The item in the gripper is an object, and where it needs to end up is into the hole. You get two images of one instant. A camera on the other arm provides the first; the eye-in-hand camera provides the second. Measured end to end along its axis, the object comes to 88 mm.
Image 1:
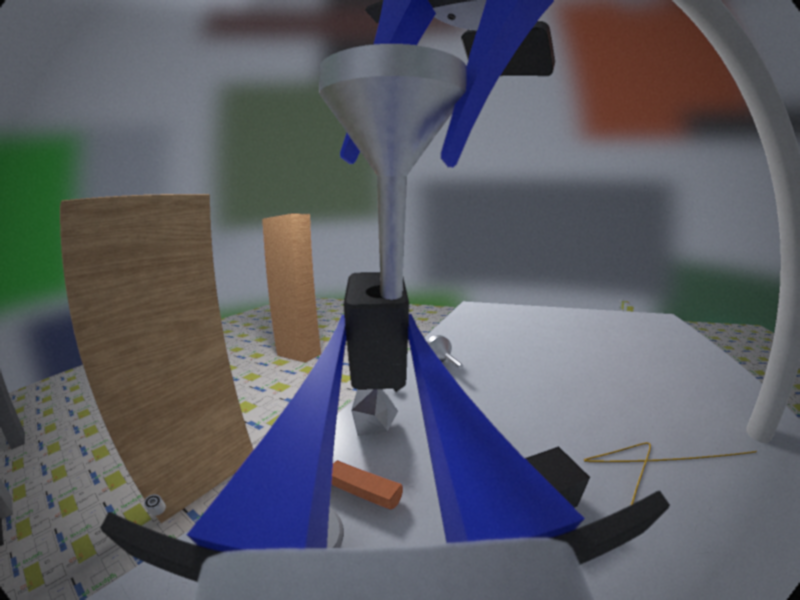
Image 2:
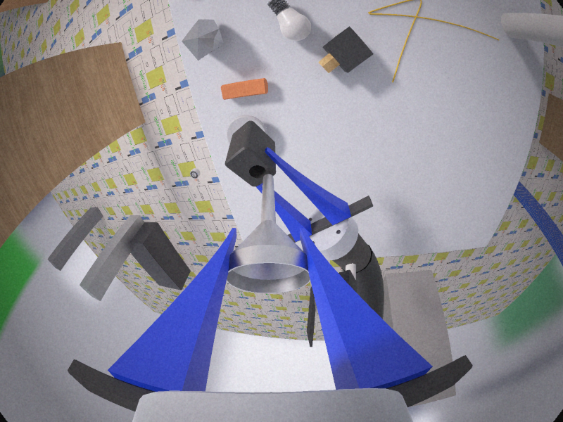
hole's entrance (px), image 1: (381, 291)
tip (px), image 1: (391, 294)
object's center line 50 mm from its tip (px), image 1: (392, 168)
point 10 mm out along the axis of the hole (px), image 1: (381, 270)
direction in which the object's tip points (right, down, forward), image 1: [-0.01, 0.89, 0.45]
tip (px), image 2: (268, 178)
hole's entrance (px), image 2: (257, 171)
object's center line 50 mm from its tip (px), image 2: (268, 227)
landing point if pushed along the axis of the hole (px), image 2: (268, 175)
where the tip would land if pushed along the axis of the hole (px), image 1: (391, 300)
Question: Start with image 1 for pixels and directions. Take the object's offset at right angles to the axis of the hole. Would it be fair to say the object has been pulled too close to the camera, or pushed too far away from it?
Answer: pulled
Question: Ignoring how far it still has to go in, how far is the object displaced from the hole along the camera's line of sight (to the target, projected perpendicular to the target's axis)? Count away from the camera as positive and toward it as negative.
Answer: -9.0 mm
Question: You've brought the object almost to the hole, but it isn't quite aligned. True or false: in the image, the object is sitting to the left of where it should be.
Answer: False
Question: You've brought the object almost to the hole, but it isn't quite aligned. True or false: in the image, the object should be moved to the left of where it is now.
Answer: True
